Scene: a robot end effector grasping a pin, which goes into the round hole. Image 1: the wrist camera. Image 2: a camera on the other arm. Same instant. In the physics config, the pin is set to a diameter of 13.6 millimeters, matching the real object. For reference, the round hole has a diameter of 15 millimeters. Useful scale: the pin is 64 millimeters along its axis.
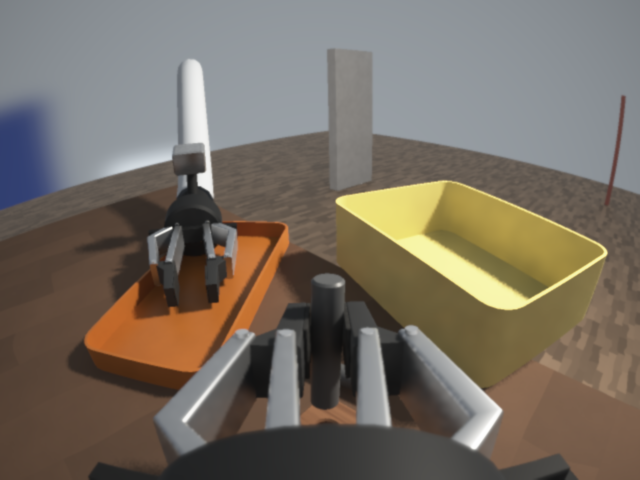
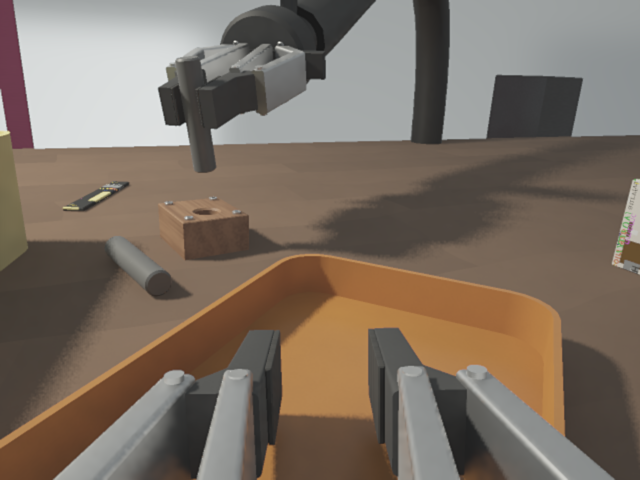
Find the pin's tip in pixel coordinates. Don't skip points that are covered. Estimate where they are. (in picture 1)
(324, 401)
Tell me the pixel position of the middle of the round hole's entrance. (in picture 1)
(325, 431)
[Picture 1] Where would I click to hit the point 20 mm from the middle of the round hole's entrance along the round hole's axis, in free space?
(325, 409)
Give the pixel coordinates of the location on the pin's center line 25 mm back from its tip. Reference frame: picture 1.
(325, 360)
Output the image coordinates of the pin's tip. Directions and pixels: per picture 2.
(205, 169)
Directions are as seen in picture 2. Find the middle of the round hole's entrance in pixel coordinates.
(206, 211)
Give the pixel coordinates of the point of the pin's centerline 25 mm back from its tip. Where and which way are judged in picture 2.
(198, 128)
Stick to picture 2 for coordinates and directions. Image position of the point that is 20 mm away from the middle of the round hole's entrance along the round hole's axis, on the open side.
(205, 179)
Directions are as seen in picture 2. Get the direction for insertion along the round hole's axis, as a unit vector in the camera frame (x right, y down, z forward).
[-0.04, 0.95, 0.32]
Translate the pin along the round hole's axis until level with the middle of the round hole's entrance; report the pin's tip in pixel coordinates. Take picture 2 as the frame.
(206, 211)
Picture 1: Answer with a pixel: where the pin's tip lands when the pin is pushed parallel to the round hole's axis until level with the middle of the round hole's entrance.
(325, 431)
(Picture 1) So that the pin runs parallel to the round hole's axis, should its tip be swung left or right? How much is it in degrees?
right, 2°
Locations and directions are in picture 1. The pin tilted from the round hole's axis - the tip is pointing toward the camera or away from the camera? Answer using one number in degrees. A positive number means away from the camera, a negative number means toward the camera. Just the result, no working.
-10
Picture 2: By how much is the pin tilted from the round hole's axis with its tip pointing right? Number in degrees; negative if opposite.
7
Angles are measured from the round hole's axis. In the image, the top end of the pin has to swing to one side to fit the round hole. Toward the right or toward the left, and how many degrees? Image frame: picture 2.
Toward the right, 7°
